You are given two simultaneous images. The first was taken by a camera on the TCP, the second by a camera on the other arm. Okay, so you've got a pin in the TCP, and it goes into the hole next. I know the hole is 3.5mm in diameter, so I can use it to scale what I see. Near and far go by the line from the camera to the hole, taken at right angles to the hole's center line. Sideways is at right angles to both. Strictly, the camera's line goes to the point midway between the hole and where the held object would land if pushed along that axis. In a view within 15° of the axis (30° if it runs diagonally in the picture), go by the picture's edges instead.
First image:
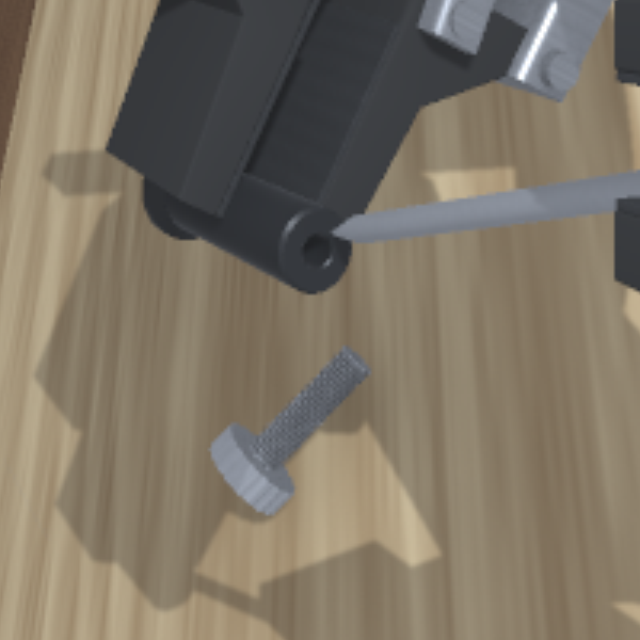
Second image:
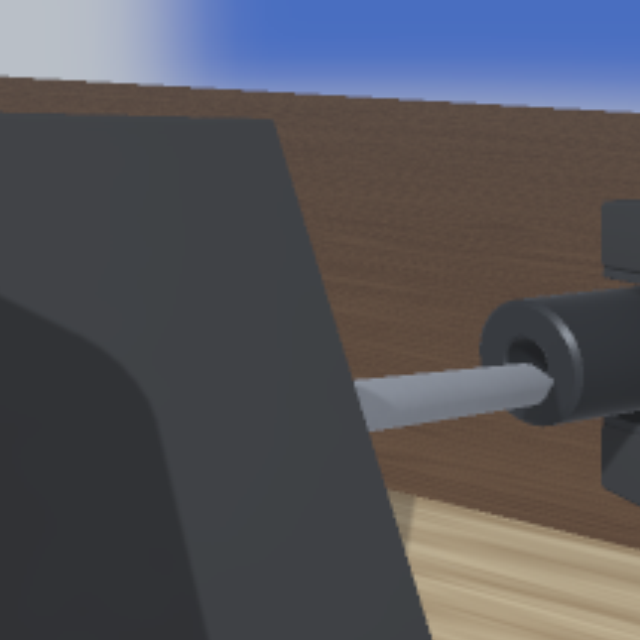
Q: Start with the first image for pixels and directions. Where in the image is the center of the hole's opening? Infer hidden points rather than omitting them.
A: (317, 251)
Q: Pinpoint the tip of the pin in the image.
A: (333, 233)
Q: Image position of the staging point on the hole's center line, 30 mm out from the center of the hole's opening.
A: (550, 362)
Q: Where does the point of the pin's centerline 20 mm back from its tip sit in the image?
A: (471, 213)
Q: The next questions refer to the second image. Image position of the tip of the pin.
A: (550, 381)
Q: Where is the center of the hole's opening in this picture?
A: (525, 362)
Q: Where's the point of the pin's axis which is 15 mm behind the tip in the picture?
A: (455, 393)
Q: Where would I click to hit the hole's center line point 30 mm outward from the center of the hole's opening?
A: (174, 411)
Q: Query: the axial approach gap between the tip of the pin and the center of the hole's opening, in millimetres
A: 0 mm
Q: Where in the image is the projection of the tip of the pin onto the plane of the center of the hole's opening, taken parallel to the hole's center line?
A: (552, 381)
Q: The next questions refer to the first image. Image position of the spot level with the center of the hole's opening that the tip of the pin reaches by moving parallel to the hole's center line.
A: (331, 232)
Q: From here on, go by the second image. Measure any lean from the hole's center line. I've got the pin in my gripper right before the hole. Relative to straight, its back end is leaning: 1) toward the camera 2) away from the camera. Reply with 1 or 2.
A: 1
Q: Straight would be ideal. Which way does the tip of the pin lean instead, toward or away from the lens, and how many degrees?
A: Away from the lens, 21°
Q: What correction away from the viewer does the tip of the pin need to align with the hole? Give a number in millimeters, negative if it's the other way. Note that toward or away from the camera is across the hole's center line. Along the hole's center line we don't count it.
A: 2
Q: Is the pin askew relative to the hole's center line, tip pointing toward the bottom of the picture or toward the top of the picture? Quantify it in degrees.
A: down, 1 degree
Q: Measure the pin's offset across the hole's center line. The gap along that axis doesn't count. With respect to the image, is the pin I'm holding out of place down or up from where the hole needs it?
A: down
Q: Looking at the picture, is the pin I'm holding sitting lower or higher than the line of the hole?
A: lower
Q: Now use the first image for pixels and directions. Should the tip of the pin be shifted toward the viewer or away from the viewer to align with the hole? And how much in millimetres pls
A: toward, 1 mm
